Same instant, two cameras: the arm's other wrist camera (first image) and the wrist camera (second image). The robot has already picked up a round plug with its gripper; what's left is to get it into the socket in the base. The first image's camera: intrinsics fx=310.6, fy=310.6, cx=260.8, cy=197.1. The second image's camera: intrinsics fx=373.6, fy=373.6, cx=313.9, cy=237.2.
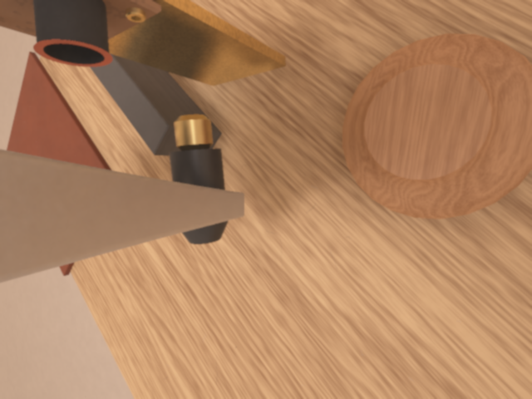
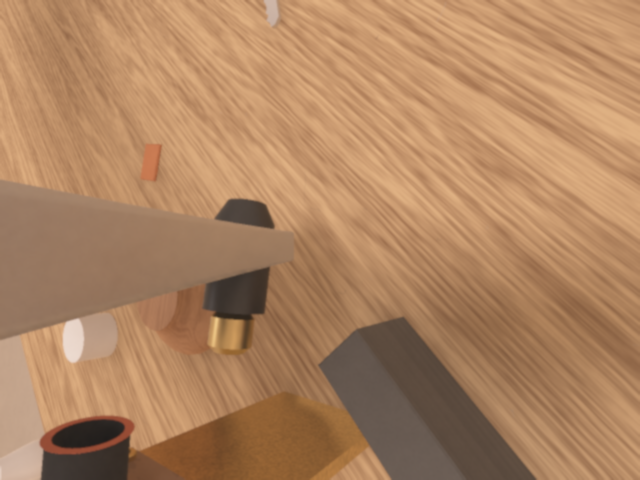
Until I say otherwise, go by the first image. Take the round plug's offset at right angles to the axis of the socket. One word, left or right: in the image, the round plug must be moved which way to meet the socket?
left
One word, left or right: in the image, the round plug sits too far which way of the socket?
right
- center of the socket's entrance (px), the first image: (75, 54)
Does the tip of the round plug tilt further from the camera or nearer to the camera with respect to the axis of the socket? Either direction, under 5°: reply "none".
none
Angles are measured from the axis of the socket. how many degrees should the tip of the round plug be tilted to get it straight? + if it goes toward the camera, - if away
-3.1°
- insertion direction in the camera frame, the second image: [-0.05, 1.00, -0.06]
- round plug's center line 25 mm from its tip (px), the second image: (237, 279)
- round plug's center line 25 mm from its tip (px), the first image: (198, 176)
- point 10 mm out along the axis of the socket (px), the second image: (92, 391)
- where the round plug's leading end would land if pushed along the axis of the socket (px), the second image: (226, 386)
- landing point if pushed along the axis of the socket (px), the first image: (190, 87)
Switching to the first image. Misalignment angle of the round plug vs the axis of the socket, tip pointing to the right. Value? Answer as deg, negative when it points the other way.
-3.7
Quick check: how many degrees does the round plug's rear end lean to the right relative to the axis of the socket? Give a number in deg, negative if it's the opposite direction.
3.7
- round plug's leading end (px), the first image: (191, 116)
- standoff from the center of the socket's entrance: 11.8 mm
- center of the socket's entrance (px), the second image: (89, 432)
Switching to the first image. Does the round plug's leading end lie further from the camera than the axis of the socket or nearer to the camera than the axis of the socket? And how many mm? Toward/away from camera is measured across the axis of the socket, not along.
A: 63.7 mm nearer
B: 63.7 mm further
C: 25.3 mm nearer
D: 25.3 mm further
D
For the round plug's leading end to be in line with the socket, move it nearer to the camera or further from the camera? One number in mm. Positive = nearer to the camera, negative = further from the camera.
25.3
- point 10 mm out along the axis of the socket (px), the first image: (77, 89)
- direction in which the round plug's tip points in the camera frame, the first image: [-0.08, -0.99, -0.14]
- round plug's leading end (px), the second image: (228, 351)
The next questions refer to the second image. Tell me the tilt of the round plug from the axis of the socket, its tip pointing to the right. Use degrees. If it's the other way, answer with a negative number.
-4.1
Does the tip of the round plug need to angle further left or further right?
Further right
